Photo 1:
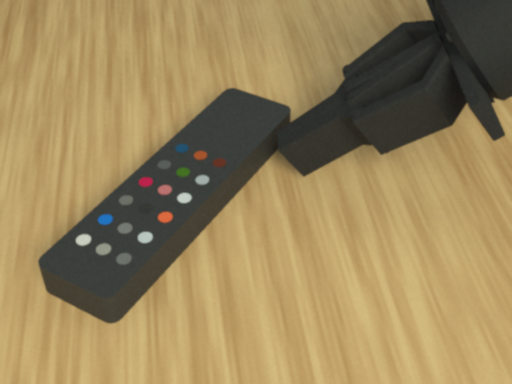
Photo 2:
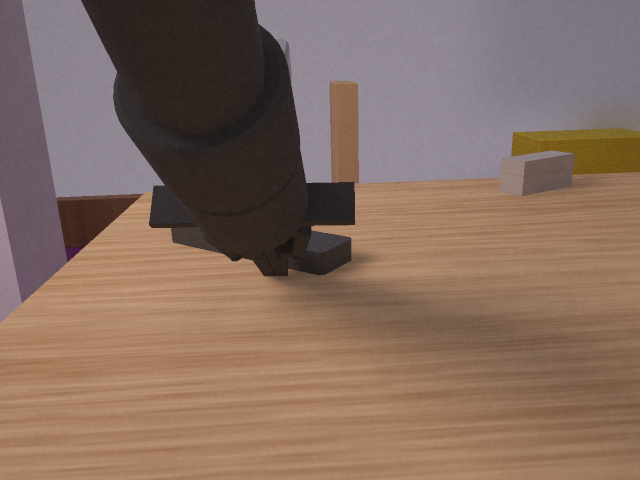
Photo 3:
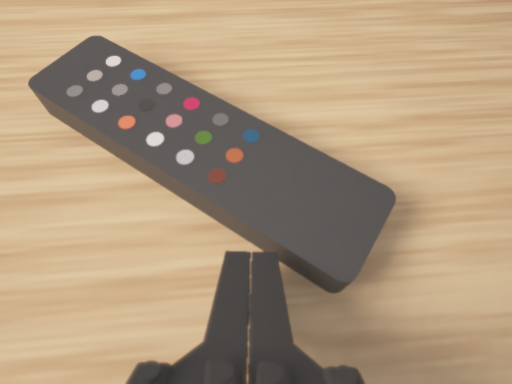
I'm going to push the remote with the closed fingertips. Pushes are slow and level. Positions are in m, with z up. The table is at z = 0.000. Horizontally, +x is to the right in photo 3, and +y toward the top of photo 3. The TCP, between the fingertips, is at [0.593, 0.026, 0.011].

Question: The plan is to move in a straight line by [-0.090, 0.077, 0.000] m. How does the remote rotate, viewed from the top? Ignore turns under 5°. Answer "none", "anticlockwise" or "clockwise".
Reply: none

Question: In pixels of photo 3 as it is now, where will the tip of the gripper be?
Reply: [56, 110]
